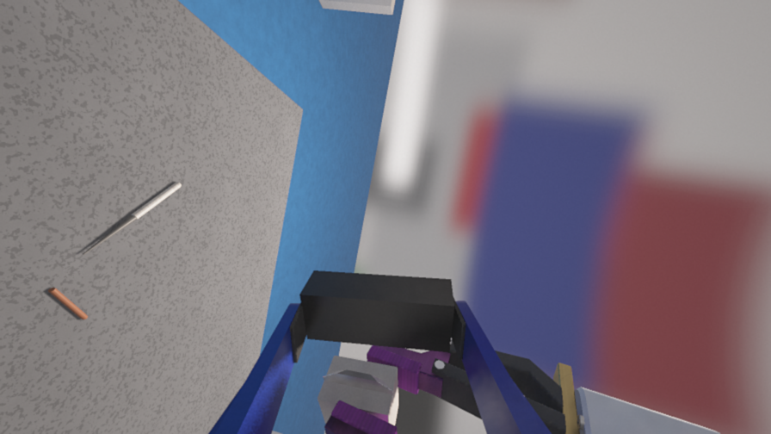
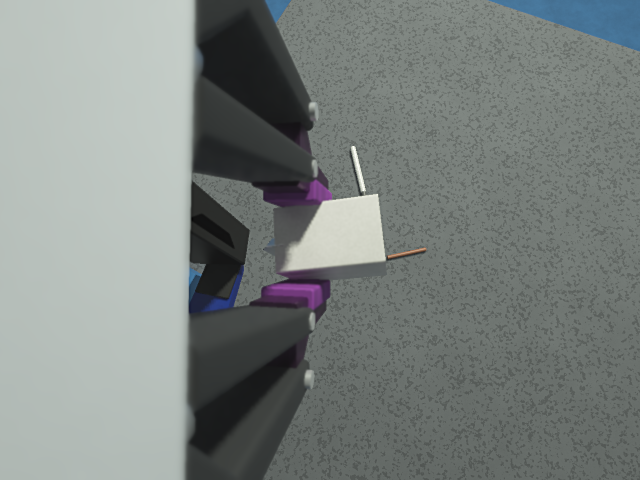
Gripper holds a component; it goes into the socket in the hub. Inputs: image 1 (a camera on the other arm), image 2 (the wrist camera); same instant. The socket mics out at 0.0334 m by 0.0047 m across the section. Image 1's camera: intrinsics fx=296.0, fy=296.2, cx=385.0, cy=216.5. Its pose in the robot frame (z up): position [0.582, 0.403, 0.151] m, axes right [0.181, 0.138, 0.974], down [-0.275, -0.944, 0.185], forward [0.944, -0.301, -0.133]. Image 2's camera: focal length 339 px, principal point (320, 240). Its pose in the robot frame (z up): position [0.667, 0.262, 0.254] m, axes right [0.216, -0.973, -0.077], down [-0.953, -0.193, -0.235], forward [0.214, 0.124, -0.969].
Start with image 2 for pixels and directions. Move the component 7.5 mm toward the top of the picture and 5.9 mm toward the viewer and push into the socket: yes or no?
No. Tilt the component's rear end 7.3 deg toward the bottom of the picture, pivoting on its leading end. Turn it 5.4 deg clockwise, as seen from its rear end. Then make that move, and guide it straight in.
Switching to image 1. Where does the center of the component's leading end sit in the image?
(357, 374)
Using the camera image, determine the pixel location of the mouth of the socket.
(375, 335)
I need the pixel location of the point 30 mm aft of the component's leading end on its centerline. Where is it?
(362, 407)
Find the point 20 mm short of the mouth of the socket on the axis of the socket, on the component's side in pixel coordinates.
(376, 367)
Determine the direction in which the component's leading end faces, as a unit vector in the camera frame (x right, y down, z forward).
[-0.04, -0.84, -0.54]
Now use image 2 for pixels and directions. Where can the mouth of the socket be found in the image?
(215, 230)
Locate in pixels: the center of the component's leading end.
(271, 251)
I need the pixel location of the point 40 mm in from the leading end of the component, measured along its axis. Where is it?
(381, 239)
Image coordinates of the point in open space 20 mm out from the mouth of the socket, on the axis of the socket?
(267, 230)
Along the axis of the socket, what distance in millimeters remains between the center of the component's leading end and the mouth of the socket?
19.4 mm
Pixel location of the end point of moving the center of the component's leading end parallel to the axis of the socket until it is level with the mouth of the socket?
(223, 250)
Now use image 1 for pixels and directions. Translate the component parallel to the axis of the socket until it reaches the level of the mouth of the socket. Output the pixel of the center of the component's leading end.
(355, 343)
